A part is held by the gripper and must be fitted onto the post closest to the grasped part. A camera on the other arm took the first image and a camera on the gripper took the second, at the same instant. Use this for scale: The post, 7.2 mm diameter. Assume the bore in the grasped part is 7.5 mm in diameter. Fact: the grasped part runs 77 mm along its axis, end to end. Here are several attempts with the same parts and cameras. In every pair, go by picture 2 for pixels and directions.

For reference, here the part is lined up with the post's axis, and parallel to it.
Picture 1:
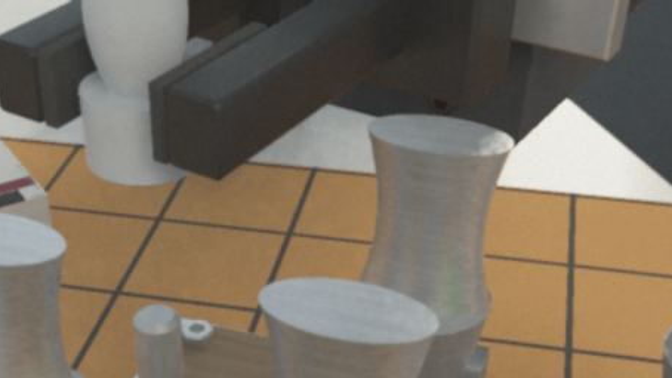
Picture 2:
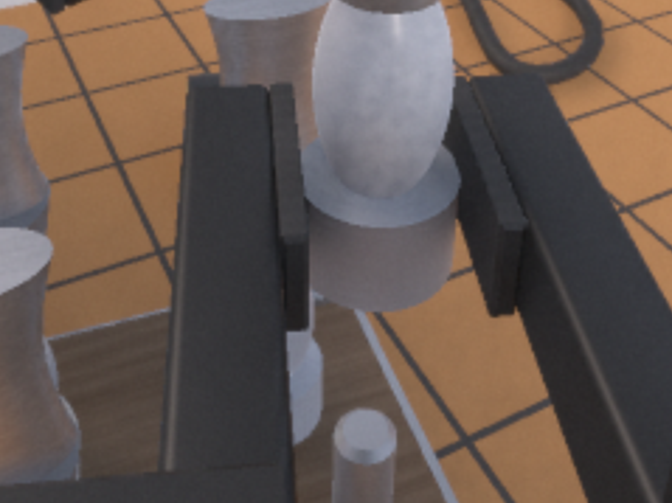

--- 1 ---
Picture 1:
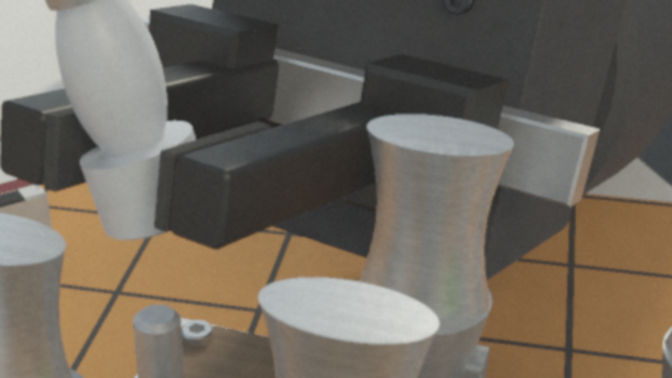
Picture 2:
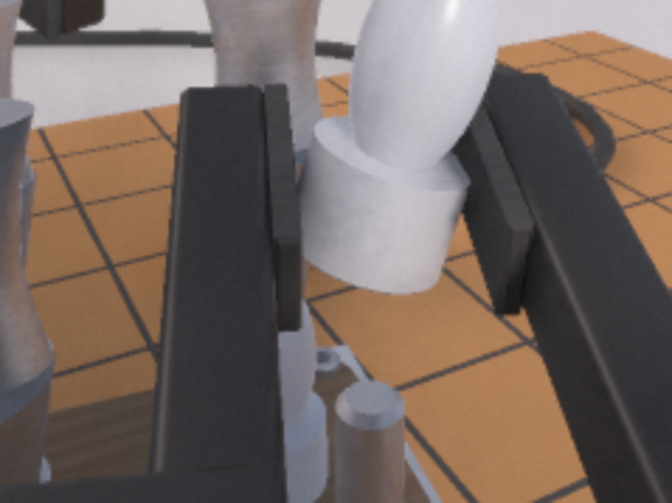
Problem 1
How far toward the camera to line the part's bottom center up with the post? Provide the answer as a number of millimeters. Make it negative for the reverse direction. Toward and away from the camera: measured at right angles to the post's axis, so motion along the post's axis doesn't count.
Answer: -0.9
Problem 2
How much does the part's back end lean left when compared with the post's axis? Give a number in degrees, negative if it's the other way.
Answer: -17
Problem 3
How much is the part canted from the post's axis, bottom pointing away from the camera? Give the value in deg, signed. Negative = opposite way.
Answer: -4
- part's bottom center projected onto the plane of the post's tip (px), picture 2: [361, 402]

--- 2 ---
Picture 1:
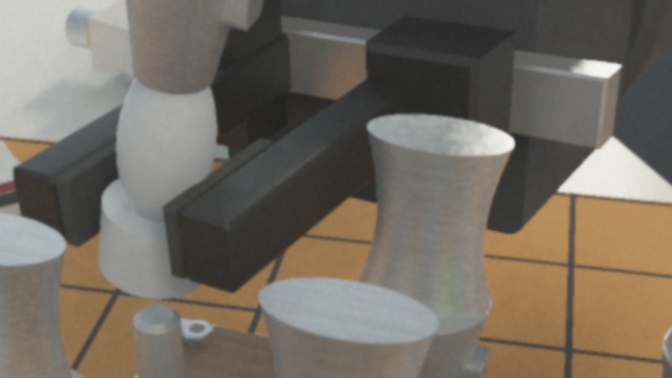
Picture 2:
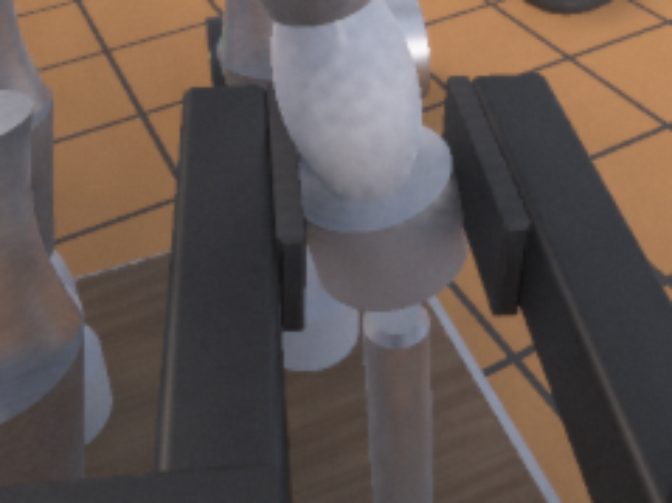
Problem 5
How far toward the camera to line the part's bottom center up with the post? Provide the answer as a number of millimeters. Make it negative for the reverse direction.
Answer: 0.0
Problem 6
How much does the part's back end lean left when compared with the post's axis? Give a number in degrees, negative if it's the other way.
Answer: 10
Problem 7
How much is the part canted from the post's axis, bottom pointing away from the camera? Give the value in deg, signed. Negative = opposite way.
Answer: 1
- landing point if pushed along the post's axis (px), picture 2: [394, 314]
